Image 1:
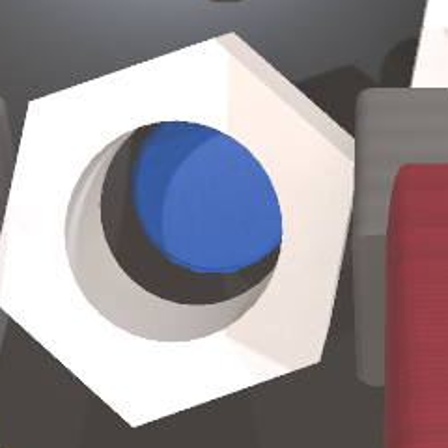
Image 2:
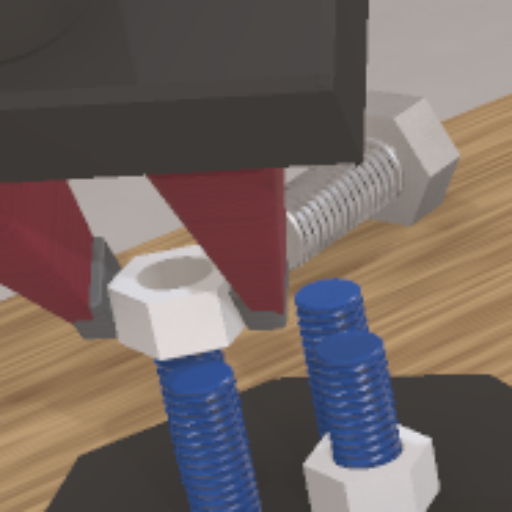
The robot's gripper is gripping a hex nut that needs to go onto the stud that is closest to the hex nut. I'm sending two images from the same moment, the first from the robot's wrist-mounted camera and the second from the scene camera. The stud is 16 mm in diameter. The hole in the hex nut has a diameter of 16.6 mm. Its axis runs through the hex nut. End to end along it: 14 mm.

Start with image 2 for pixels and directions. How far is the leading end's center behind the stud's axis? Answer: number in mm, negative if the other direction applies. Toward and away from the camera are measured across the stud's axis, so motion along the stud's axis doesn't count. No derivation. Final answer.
0

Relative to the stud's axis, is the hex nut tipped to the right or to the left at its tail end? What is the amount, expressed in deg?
1° left

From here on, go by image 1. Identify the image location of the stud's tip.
(216, 186)

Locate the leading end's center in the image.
(198, 205)

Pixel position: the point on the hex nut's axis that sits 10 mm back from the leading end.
(180, 223)

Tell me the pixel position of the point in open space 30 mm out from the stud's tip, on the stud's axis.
(167, 241)

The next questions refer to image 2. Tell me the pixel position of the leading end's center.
(187, 330)

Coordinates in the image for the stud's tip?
(197, 375)

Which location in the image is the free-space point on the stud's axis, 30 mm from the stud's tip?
(171, 249)

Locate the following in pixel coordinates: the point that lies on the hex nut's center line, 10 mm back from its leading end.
(178, 288)

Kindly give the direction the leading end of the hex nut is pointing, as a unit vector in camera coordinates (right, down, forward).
[0.08, 0.82, 0.56]

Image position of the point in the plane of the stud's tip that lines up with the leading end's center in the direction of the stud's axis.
(196, 375)

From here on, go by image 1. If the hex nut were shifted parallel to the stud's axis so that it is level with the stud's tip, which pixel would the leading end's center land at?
(213, 187)
